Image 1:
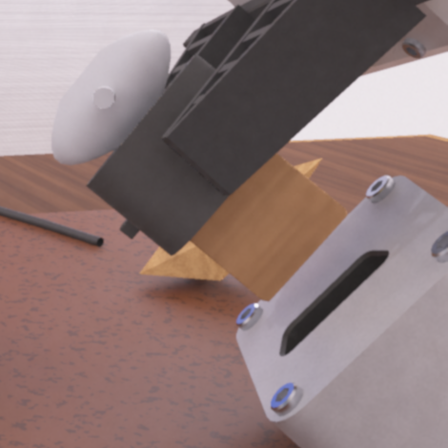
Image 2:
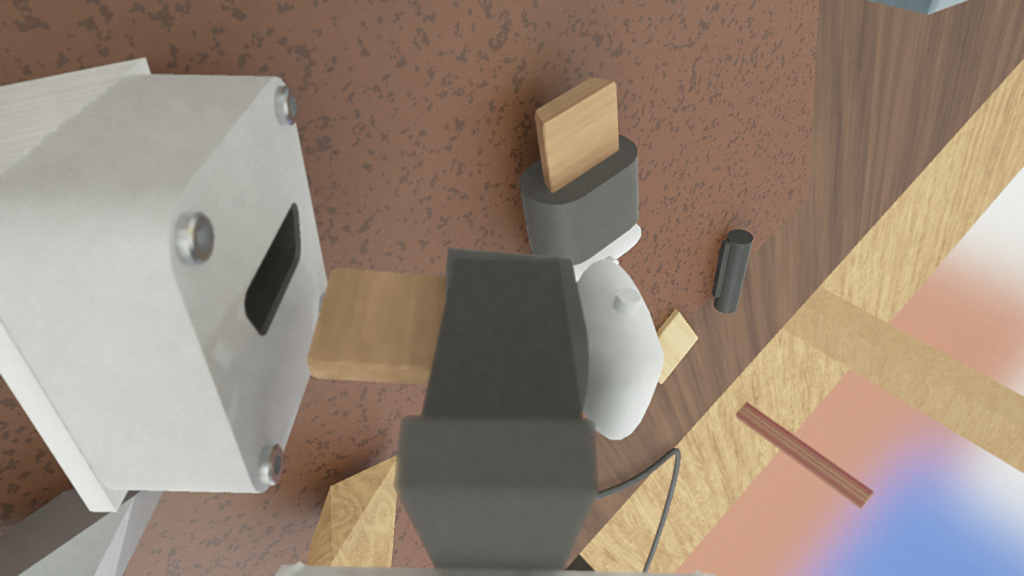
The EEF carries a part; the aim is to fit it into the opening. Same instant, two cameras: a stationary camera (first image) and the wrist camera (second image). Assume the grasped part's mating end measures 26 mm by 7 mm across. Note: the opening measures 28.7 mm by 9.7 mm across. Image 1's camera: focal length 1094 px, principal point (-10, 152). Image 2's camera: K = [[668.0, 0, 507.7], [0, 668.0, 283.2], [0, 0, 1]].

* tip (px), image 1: (306, 255)
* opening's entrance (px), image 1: (330, 299)
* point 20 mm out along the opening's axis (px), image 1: (259, 234)
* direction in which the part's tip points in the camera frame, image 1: [0.77, 0.64, -0.07]
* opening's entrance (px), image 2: (278, 269)
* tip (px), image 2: (320, 323)
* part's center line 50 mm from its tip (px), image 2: (592, 342)
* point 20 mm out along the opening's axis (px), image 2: (393, 272)
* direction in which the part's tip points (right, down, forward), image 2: [-0.99, -0.08, -0.12]
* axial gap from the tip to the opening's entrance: 6 mm
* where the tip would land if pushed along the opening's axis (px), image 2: (285, 323)
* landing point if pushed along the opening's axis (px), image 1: (328, 275)
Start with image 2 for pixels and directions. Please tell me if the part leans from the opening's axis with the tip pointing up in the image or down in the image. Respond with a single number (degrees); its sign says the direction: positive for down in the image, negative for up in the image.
-3
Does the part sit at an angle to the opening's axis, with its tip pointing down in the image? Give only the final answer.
no
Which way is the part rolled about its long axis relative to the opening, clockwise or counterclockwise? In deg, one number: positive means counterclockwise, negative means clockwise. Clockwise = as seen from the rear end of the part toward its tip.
-1
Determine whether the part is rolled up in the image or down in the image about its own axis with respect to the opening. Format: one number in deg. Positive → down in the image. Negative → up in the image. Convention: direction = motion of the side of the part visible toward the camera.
-1
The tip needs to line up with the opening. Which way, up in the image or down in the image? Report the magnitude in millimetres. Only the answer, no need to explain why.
up, 9 mm
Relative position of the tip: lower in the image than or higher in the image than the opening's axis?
lower
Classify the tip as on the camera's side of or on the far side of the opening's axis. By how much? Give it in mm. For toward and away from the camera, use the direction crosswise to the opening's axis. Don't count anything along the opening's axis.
far side, 4 mm
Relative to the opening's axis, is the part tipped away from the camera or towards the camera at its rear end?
away
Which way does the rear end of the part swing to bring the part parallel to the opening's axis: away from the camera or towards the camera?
towards
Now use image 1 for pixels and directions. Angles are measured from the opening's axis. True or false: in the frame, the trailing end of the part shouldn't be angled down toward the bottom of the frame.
True
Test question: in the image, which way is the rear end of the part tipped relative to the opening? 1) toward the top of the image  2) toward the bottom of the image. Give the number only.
2
